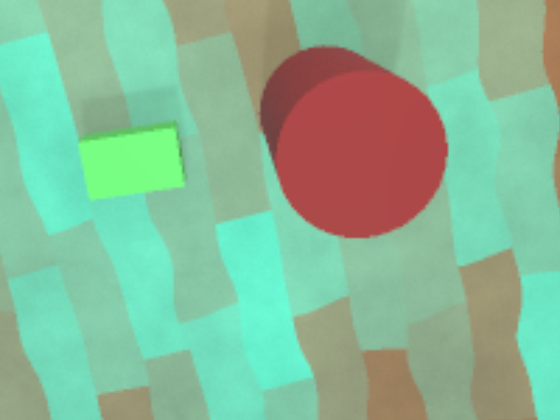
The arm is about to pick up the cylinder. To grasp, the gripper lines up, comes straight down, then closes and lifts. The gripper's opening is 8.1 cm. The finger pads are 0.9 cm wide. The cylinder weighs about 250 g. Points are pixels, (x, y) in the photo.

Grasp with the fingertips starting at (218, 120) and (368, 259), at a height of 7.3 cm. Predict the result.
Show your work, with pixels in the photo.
Way in: clear.
The fingers overlap it by 2.7 cm from their tips.
They meet a corner or a slope.
That's too steep for friction to hold.
Answer: It slips out as the fingers close.
